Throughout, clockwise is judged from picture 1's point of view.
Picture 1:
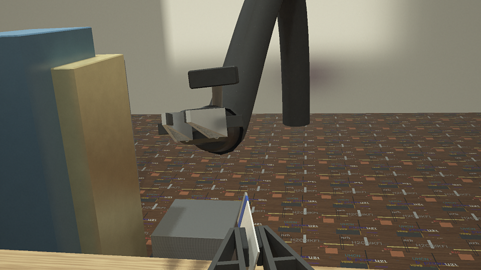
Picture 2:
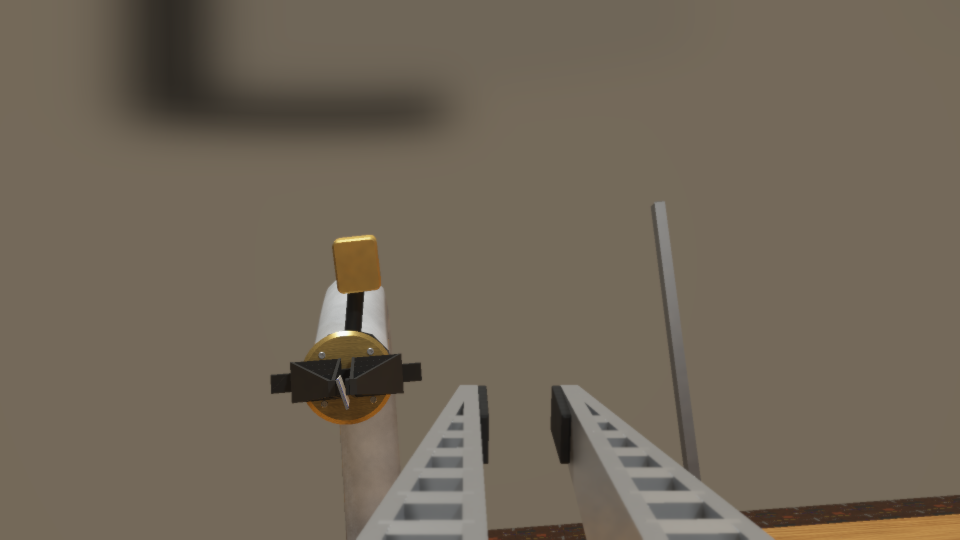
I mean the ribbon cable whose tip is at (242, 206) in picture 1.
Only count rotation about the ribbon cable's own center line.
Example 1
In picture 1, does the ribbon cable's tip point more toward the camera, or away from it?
Away
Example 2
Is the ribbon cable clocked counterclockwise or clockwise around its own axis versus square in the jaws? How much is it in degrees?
Clockwise, 16°
